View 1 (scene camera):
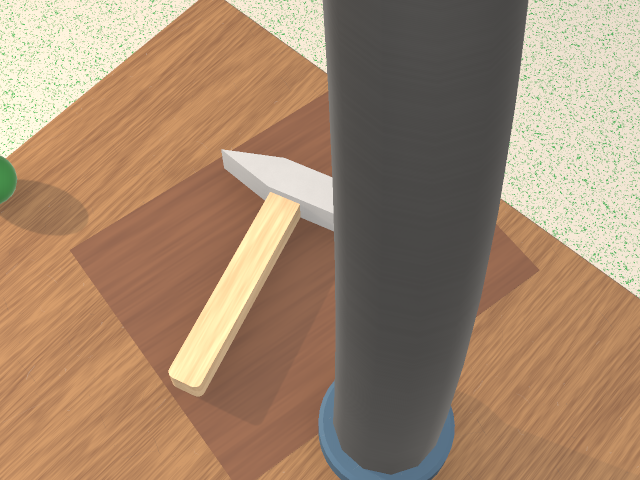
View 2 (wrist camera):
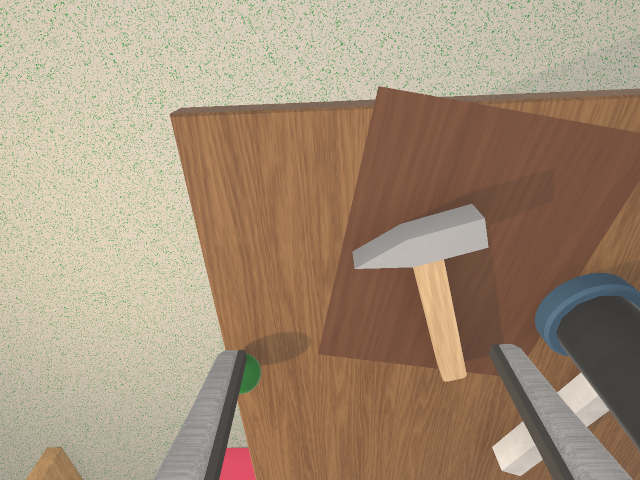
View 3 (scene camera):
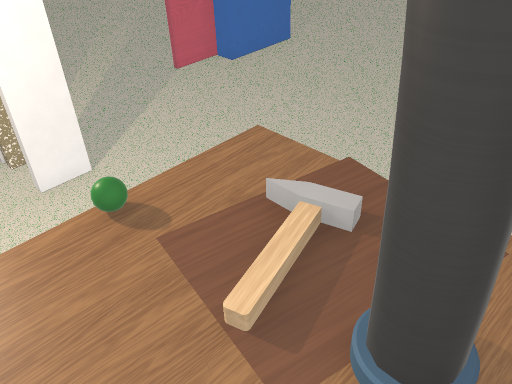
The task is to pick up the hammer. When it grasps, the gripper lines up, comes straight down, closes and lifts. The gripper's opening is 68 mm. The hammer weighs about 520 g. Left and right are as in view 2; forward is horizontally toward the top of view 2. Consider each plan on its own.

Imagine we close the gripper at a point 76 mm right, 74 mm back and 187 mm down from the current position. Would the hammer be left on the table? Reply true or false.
true

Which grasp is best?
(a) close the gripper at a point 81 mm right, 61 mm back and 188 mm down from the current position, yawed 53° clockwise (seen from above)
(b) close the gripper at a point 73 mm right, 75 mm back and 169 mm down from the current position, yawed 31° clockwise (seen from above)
(a)
